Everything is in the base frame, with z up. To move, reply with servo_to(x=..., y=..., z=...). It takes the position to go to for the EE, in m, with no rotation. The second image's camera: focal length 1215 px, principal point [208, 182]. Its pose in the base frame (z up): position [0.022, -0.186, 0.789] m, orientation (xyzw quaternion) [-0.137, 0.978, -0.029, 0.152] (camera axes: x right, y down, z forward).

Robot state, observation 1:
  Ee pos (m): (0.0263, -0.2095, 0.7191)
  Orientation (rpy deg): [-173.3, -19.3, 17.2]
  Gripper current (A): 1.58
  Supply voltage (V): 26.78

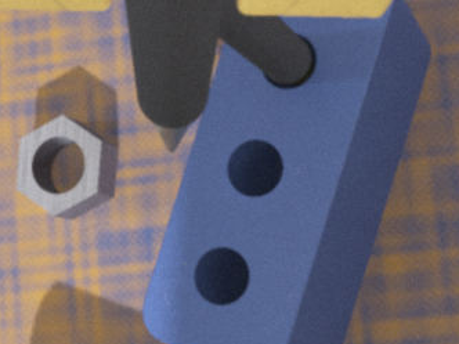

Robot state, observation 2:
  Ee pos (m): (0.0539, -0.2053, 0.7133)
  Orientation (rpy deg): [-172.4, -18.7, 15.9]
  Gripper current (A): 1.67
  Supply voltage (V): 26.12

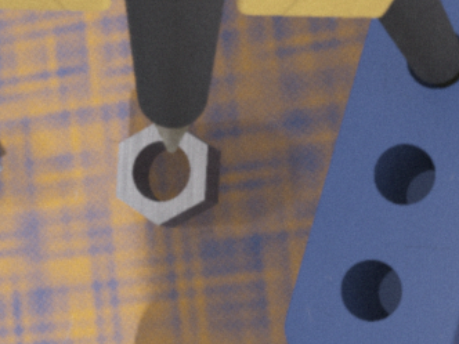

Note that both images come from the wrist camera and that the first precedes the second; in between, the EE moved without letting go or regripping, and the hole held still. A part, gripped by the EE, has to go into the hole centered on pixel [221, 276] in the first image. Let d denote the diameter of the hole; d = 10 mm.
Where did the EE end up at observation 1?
(0.0263, -0.2095, 0.7191)
